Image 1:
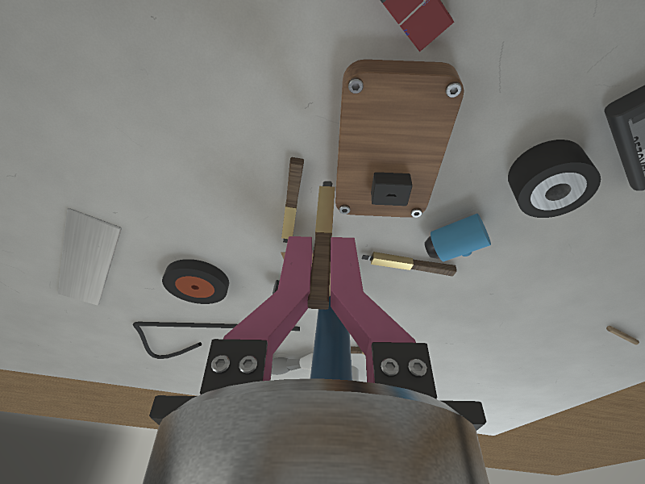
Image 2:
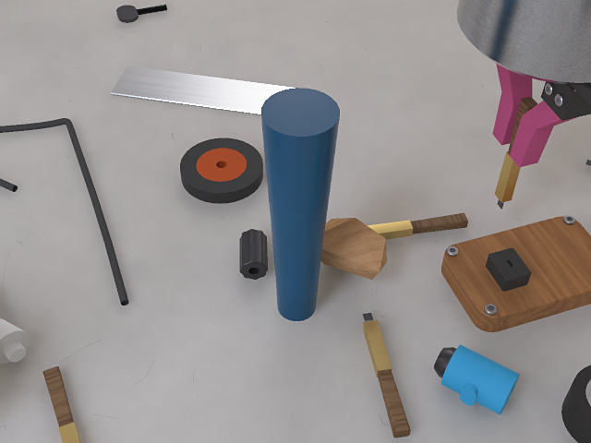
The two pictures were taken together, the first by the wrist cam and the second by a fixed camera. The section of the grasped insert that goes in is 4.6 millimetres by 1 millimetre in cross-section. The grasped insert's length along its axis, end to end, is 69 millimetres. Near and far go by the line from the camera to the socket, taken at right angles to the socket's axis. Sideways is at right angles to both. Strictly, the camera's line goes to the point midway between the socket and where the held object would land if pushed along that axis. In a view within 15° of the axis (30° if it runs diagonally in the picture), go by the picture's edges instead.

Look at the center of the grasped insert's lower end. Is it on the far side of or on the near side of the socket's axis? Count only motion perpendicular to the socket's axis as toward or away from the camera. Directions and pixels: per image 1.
Near side
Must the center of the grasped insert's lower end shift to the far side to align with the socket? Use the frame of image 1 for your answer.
Yes
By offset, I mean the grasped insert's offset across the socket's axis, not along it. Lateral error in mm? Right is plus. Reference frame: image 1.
-31 mm
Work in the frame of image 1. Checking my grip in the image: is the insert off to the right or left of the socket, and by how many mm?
Left, 31 mm
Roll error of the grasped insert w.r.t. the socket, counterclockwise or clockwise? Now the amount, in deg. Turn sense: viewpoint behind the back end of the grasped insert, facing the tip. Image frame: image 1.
Hard to tell from this view: somewhere between 24° clockwise and 6° counterclockwise. A closer look or another angle would help.
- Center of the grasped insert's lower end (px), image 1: (327, 181)
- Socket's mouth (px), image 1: (391, 195)
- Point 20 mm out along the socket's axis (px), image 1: (394, 223)
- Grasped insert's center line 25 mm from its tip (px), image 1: (324, 218)
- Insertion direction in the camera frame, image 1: [0.04, -0.76, 0.65]
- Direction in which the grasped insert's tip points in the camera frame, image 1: [0.06, -0.75, 0.66]
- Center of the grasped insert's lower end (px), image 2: (500, 206)
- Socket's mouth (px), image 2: (509, 263)
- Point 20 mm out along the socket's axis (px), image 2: (518, 236)
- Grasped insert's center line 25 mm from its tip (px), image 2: (510, 171)
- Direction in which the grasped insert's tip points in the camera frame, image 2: [-0.02, 0.71, 0.70]
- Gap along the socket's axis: 6 mm
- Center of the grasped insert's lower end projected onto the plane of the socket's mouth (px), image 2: (498, 214)
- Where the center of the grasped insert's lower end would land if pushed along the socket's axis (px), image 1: (328, 174)
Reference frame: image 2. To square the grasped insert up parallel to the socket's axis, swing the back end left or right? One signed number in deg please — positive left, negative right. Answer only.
0
